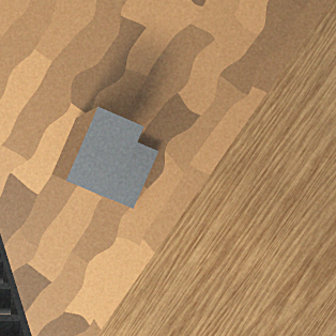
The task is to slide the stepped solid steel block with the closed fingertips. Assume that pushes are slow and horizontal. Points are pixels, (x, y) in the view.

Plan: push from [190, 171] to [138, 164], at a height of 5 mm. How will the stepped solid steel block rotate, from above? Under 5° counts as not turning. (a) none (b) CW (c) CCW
a
